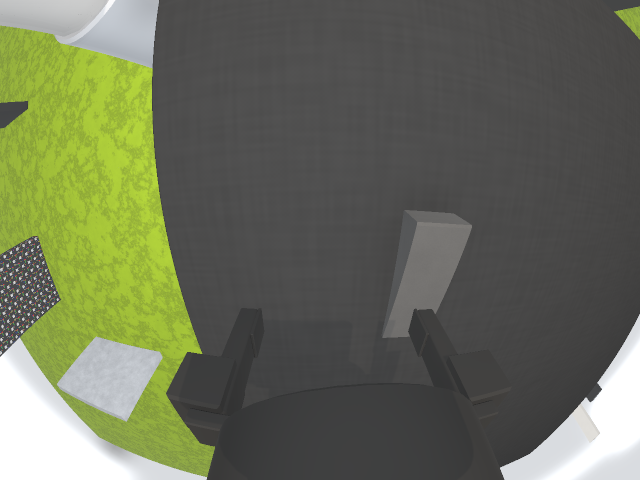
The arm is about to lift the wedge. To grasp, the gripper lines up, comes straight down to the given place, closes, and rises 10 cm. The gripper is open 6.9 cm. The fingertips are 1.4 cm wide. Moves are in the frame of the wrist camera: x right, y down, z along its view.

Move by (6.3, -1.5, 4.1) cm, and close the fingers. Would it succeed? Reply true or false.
true
